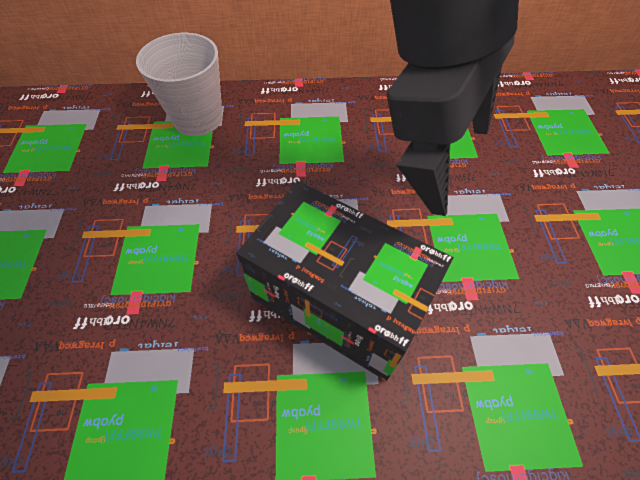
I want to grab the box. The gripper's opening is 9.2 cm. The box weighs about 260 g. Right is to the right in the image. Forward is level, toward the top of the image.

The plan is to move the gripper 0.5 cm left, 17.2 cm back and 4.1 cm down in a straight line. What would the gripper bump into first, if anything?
Nothing
